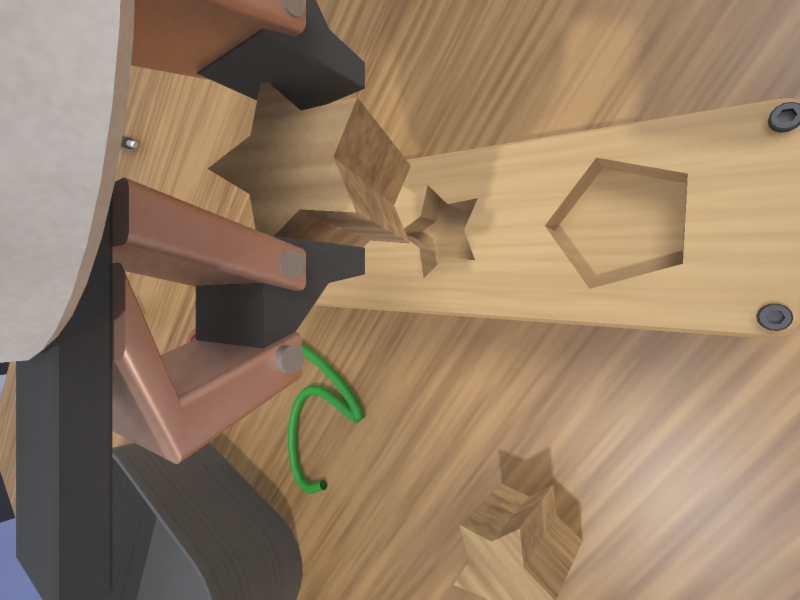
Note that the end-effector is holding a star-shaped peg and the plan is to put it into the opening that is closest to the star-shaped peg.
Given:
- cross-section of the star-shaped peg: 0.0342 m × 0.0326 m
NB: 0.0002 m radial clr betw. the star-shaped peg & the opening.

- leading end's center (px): [360, 207]
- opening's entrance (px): [438, 231]
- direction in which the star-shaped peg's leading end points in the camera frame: [0.27, 0.02, 0.96]
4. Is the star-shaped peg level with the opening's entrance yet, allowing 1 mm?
no
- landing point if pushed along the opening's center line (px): [439, 230]
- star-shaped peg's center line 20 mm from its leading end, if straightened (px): [307, 191]
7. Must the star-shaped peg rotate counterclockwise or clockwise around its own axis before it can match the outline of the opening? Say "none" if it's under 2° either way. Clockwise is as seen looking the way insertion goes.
clockwise
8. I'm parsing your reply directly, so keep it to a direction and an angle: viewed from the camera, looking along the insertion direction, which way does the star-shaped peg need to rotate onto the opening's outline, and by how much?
clockwise 3°
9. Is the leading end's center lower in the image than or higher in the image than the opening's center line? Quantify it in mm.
0 mm
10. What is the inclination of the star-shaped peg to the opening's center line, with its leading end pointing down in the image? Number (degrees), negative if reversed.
6
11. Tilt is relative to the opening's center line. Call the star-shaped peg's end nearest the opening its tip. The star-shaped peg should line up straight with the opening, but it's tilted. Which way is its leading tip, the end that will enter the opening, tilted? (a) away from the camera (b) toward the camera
a
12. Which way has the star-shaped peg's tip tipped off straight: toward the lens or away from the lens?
Away from the lens, by 17°.
